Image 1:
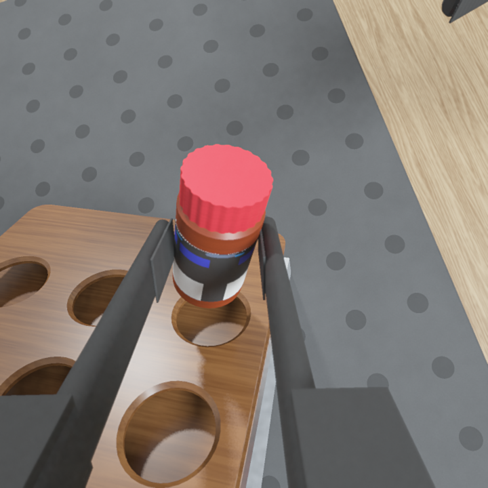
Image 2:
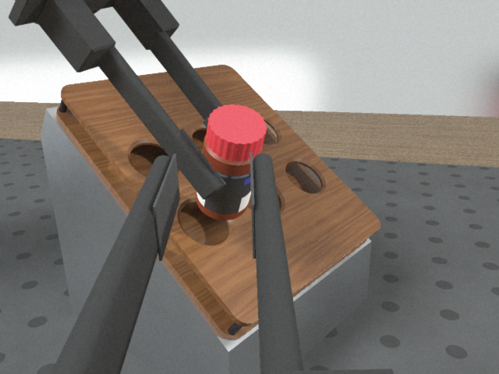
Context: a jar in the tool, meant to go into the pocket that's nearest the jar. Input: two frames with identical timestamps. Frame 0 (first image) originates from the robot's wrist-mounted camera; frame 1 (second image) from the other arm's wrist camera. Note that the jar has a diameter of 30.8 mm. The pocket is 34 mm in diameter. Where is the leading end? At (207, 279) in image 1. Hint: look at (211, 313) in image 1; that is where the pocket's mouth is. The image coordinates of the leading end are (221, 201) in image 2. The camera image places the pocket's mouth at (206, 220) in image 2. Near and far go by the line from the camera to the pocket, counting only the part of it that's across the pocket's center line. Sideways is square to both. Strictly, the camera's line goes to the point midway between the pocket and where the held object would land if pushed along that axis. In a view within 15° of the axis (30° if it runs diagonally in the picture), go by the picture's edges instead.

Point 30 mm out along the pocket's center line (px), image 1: (205, 267)
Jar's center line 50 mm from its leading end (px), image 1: (222, 200)
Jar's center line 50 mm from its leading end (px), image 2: (234, 140)
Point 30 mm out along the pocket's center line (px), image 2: (225, 190)
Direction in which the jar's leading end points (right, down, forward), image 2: [-0.17, 0.65, 0.74]
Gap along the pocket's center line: 2.1 cm
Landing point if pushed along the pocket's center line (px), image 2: (208, 222)
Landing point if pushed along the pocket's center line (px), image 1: (211, 310)

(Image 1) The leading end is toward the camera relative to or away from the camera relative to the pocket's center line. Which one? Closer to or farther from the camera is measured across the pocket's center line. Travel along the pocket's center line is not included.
Away

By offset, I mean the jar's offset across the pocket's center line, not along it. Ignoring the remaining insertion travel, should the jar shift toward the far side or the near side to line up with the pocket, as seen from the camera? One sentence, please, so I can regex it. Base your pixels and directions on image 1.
It should shift toward the near side.

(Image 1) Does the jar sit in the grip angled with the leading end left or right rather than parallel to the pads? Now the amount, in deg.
Left, 11.2°

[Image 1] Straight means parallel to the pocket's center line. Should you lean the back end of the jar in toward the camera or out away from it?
away

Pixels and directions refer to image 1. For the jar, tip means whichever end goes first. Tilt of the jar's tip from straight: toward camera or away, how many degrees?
Away, 12.8°

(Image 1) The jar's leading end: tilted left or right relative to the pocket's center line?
Left

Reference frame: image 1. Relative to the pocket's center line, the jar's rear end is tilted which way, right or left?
Right
